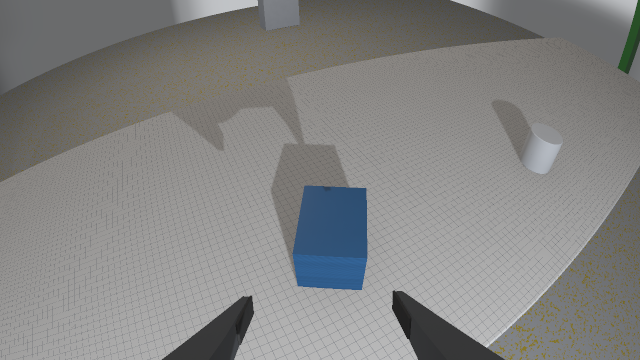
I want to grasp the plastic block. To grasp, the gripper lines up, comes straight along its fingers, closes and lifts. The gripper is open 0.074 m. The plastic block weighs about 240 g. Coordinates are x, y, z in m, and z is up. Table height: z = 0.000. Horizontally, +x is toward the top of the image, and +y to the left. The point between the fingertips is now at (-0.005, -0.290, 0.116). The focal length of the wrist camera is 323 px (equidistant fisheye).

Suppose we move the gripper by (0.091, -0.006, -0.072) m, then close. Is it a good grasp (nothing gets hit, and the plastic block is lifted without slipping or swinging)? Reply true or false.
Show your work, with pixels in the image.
Open fingertips: (287, 245) and (372, 242)
Their height above the table: 0.045 m
Way in: clear.
The fingers overlap it by 0.023 m from their tips.
Width at the pads: 0.062 m
Once gripped, the pads press on it head-on.
Weight: about 240 g
Center of mass: (332, 237)
The pads can hold that.
Answer: true
